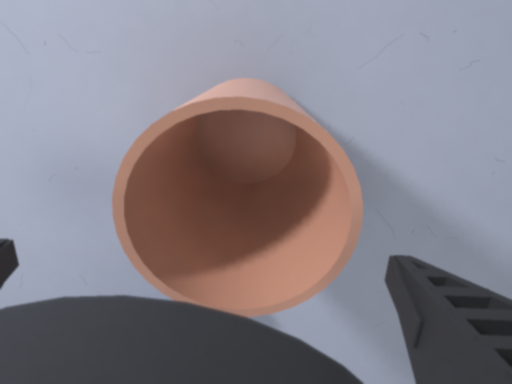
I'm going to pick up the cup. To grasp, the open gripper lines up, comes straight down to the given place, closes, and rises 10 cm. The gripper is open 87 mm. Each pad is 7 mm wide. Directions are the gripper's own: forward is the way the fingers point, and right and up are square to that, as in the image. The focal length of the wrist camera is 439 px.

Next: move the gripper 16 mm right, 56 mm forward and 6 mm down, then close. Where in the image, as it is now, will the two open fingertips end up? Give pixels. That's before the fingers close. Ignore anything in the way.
(144, 180) and (389, 191)

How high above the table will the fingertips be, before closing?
55 mm

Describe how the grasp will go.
A finger hits the cup on the way in.
